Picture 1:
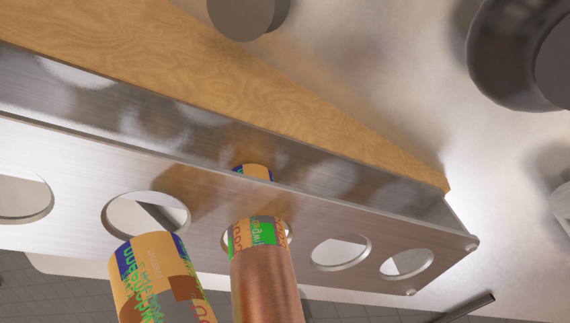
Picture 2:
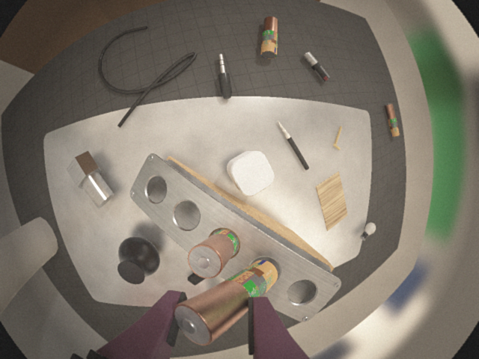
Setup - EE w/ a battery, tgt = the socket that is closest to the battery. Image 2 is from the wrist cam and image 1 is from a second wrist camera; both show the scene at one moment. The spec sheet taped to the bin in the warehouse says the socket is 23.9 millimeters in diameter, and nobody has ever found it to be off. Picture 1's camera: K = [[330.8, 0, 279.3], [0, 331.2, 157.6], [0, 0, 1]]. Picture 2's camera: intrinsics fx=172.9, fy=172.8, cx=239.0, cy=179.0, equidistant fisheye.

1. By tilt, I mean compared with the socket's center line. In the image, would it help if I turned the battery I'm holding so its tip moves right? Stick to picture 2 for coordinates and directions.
No
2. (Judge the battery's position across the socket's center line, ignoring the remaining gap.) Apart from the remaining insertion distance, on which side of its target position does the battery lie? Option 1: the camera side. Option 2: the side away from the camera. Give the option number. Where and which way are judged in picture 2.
1
